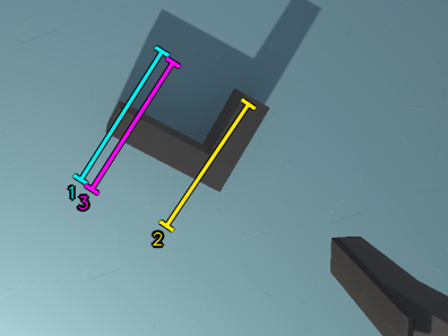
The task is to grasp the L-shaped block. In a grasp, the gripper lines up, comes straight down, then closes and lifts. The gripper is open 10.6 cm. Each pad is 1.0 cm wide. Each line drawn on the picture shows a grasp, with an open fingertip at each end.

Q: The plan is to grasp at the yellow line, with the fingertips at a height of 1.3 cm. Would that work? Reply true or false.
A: false
